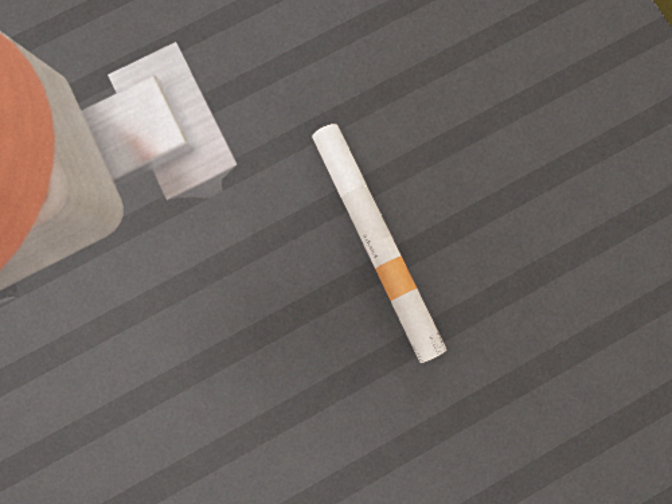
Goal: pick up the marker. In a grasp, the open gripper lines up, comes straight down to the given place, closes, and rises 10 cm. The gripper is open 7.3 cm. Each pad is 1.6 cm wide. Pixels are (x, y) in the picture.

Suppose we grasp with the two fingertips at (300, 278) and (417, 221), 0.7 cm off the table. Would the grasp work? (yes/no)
yes
